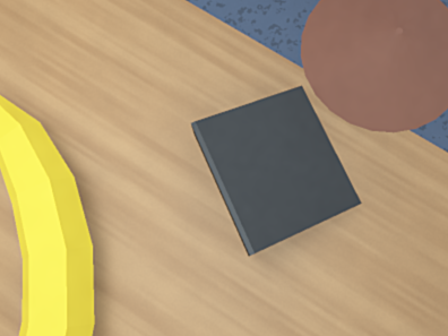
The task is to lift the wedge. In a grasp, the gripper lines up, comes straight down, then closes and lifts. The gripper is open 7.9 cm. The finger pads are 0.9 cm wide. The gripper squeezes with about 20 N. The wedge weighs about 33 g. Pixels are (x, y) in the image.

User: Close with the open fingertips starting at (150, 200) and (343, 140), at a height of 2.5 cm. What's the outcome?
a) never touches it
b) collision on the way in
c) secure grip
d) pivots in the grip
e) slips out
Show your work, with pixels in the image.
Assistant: Way in: clear.
Between the pads: nothing. They close 0.5 cm short of it.
Answer: a
